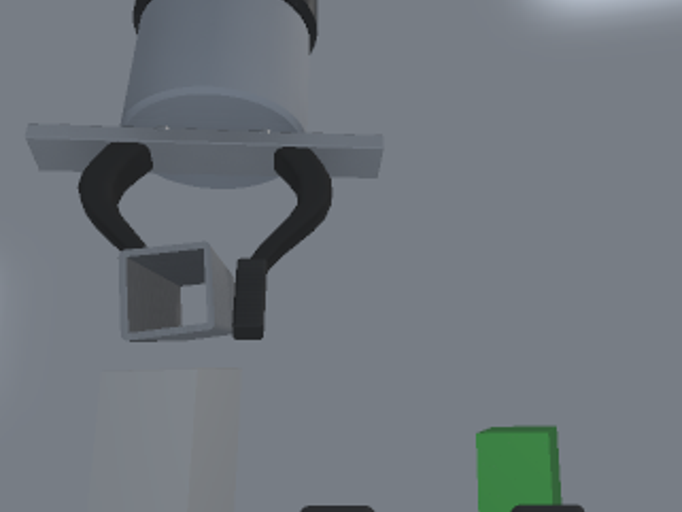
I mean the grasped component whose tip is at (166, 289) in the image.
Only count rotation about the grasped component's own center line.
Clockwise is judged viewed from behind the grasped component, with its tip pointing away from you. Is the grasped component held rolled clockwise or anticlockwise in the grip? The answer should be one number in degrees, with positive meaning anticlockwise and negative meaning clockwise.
-7

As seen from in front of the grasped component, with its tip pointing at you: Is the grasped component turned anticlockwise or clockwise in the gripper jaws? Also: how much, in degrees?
Anticlockwise, 7°

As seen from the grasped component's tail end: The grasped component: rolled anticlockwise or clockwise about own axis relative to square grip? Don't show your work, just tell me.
Clockwise

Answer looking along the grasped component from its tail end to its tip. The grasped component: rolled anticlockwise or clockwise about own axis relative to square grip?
Clockwise

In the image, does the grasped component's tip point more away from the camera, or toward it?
Toward
